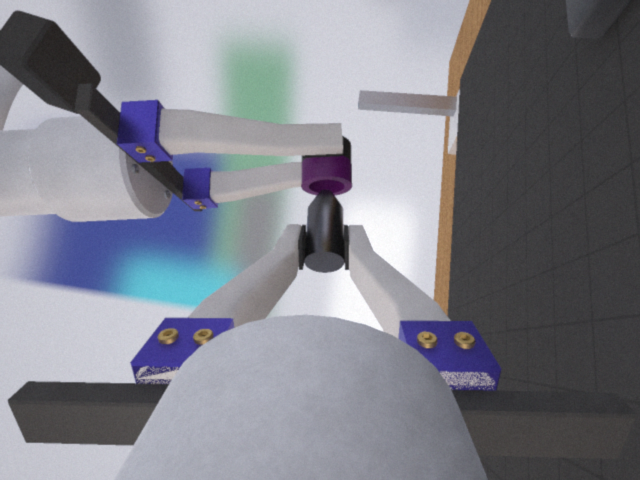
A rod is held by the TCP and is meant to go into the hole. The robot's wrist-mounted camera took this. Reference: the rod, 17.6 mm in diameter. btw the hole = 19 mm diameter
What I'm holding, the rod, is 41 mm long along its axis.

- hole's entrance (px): [326, 187]
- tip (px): [325, 194]
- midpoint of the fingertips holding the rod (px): [324, 238]
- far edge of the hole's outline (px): [326, 193]
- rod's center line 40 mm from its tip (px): [324, 261]
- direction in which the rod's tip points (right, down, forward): [0.03, -0.81, 0.58]
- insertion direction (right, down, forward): [0.00, -0.97, 0.24]
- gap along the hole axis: 6.5 mm
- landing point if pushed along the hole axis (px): [325, 182]
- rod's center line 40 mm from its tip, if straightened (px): [326, 272]
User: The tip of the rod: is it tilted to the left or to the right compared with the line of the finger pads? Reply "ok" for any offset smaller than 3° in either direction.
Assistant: ok
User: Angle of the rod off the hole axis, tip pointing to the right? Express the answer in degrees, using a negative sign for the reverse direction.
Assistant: 1
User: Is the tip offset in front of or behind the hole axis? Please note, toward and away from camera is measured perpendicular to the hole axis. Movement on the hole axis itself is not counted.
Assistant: in front
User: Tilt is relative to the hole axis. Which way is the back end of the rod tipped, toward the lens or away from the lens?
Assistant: Toward the lens
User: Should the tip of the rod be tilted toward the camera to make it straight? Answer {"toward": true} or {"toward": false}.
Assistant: {"toward": true}
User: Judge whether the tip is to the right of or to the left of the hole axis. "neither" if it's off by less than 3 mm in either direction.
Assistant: neither
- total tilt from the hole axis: 21°
